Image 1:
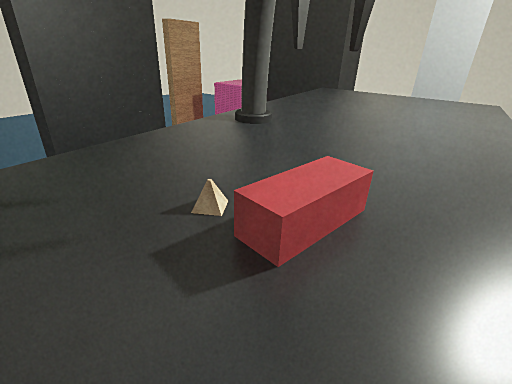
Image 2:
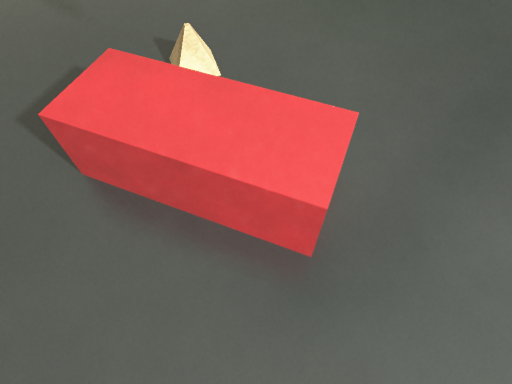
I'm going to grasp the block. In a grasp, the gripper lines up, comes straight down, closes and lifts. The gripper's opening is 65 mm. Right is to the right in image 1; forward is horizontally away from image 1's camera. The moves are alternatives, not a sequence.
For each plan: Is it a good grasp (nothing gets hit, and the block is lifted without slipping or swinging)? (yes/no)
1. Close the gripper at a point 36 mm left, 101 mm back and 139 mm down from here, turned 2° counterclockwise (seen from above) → yes
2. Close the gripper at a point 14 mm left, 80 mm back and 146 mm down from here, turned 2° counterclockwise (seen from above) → yes
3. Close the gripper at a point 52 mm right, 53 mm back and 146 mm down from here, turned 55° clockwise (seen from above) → no
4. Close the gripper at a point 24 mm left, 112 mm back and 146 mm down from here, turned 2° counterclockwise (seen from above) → no
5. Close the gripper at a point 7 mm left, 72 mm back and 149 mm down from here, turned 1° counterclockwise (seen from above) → yes
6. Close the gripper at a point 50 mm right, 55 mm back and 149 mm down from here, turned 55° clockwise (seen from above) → no
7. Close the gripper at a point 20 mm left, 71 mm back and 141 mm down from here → no
